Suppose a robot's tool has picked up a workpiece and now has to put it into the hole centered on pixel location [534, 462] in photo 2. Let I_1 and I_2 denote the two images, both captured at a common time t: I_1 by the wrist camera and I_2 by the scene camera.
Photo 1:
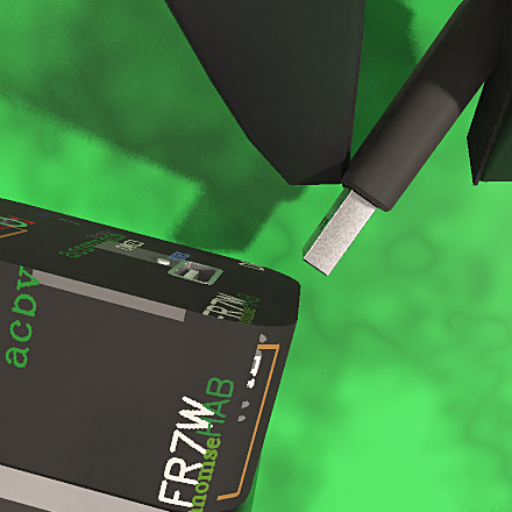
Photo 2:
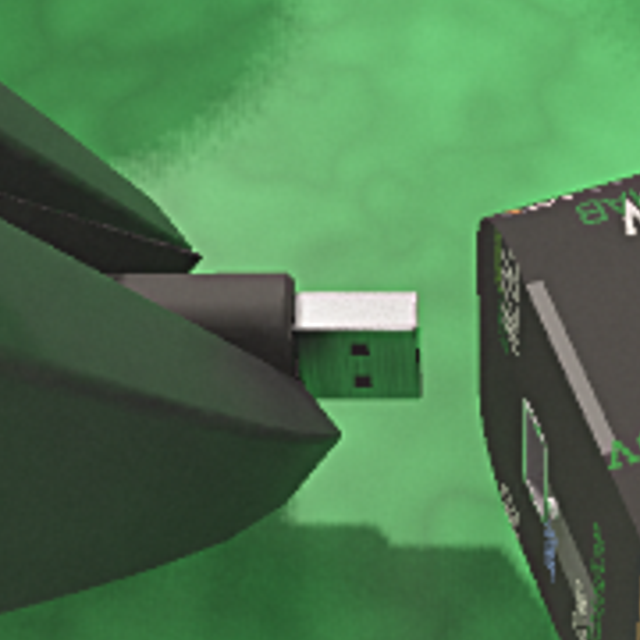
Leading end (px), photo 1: [313, 262]
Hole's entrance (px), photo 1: [196, 271]
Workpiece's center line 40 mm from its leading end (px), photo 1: [483, 23]
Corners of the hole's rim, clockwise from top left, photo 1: [172, 274], [187, 261], [218, 269], [206, 283]
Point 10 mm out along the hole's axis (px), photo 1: [211, 207]
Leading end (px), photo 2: [420, 346]
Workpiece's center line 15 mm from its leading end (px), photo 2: [266, 347]
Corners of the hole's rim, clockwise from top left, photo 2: [525, 403], [544, 446], [543, 518], [525, 476]
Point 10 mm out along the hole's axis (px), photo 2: [435, 492]
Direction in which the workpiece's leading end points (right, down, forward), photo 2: [1.00, -0.01, 0.01]
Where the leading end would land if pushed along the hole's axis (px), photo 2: [475, 330]
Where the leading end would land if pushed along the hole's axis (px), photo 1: [303, 299]
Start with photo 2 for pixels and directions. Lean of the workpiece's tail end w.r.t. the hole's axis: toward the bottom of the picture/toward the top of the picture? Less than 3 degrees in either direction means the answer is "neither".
Up
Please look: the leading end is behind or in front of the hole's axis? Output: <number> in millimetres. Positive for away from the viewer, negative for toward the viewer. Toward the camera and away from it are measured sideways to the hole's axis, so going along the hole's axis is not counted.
9.6
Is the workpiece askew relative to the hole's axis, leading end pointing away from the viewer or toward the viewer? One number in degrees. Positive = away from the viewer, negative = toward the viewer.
-12
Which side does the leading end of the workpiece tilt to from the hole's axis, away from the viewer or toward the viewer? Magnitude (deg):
Toward, 12 degrees
